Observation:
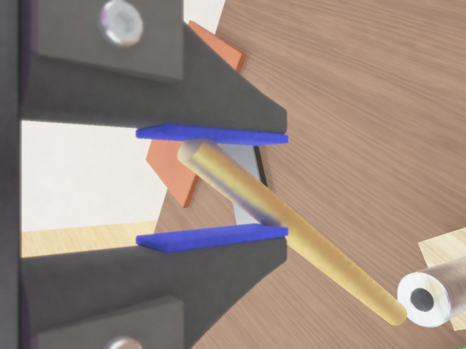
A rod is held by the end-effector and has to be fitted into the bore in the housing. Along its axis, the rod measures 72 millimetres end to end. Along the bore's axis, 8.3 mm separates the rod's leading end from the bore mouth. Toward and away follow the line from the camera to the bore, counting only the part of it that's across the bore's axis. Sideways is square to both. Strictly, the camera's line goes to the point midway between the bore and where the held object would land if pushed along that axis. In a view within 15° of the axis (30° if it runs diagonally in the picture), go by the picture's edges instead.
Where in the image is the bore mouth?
(421, 300)
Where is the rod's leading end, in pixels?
(395, 313)
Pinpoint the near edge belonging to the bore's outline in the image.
(431, 295)
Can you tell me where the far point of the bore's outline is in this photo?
(412, 304)
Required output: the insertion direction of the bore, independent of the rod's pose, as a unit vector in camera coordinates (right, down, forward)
[0.76, 0.00, 0.65]
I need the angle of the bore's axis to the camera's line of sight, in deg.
29°
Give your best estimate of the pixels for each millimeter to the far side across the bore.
3.5
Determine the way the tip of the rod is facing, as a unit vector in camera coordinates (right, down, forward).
[0.64, 0.54, 0.55]
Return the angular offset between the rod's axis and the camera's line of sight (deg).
29°
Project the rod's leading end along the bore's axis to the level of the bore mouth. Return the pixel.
(411, 306)
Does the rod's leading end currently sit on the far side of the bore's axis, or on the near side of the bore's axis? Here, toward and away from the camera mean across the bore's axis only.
far side
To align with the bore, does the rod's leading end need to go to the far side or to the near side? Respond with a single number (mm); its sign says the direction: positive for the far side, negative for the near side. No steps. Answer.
-3.4
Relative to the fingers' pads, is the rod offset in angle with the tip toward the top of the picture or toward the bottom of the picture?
down
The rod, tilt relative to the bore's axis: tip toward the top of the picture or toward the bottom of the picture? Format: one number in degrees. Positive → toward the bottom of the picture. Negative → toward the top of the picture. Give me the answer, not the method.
26
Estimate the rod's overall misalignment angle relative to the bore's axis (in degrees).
32°
